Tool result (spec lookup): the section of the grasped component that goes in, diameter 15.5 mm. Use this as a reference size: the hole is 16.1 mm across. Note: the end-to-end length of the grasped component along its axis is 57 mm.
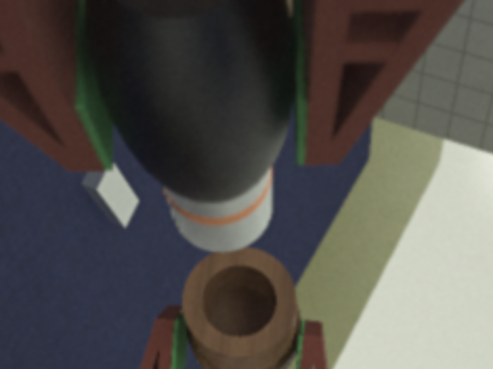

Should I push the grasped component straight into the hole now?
Yes. It's lined up and straight, so push it straight in.
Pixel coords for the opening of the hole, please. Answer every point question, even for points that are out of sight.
x=239, y=300
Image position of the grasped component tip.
x=222, y=206
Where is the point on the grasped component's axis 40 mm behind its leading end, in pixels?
x=195, y=58
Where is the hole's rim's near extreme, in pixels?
x=246, y=336
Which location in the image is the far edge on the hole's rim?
x=233, y=265
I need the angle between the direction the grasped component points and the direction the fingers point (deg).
0°
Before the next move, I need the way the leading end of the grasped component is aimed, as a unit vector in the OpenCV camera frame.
[-0.02, 0.19, 0.98]
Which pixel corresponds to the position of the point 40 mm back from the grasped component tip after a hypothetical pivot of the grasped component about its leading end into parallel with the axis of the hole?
x=195, y=58
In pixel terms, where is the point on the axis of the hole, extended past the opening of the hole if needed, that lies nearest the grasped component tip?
x=222, y=206
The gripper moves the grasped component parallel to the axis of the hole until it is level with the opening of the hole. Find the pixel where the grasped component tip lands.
x=239, y=300
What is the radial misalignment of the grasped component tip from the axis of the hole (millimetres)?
0.0 mm
